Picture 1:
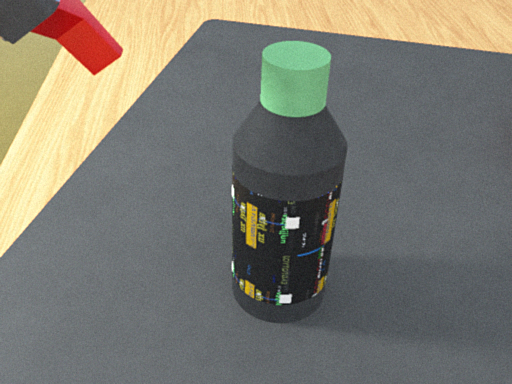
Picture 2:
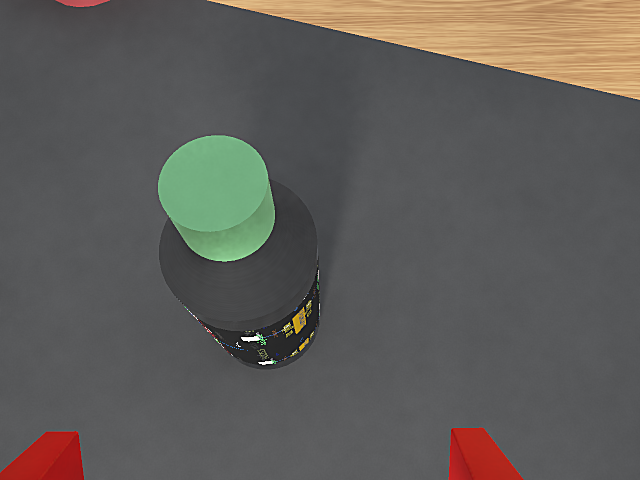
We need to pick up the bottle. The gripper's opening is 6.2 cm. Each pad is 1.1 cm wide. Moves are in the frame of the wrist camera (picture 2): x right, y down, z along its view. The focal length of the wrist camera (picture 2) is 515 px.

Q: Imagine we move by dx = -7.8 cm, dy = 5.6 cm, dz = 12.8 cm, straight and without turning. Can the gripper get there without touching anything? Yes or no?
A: Yes

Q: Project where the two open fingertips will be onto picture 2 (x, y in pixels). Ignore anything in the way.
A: [38, 462] and [186, 461]

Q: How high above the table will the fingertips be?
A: 2.0 cm
